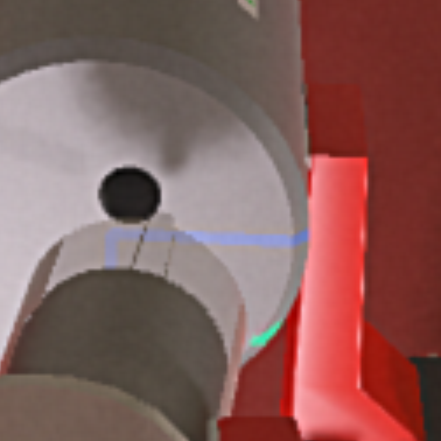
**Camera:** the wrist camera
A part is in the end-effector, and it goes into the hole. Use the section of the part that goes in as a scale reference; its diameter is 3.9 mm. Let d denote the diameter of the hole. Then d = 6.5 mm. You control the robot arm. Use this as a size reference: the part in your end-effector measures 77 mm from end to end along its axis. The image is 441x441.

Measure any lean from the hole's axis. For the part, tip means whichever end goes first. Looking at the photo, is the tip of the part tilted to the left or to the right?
To the right.
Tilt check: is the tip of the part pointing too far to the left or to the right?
right
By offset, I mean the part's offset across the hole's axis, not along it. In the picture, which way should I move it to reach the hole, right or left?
left
